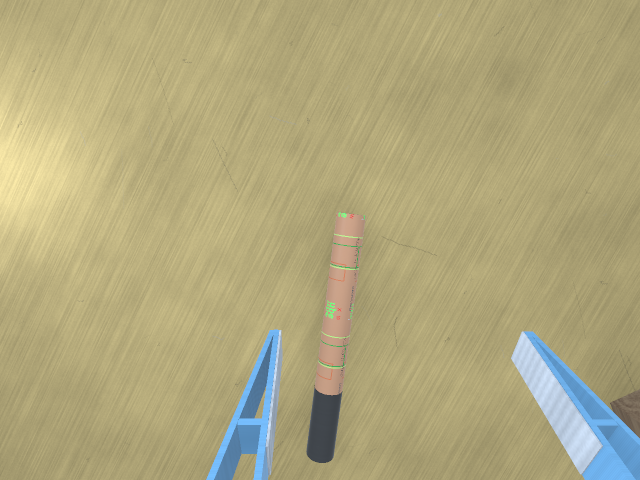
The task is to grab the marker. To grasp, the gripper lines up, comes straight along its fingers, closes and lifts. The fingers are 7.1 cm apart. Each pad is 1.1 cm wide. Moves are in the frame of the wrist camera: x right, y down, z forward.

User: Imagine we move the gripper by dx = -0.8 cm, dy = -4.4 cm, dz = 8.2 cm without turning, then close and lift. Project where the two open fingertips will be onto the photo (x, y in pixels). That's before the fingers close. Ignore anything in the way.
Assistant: (283, 215) and (417, 217)

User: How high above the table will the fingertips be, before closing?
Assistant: 1.4 cm

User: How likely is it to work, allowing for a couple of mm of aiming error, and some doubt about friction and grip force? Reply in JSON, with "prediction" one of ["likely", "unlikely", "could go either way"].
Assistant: {"prediction": "could go either way"}
